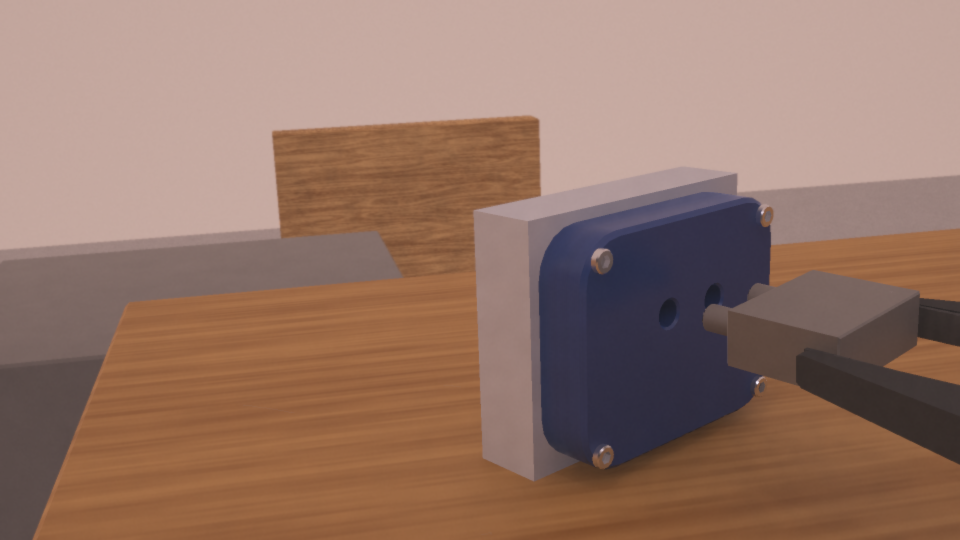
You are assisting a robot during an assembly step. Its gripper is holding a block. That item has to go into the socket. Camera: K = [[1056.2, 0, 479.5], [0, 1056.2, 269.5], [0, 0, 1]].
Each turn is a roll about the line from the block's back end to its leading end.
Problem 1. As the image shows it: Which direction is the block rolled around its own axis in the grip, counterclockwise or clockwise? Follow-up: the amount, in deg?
0 degrees
